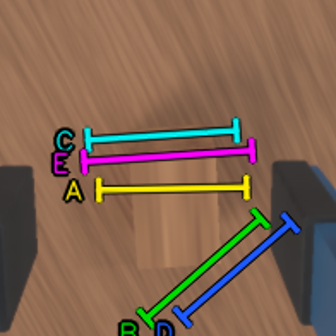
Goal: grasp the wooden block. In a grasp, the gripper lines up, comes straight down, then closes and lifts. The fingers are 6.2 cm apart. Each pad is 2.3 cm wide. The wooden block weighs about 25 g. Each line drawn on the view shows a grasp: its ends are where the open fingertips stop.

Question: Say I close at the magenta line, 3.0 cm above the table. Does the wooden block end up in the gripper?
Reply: No.
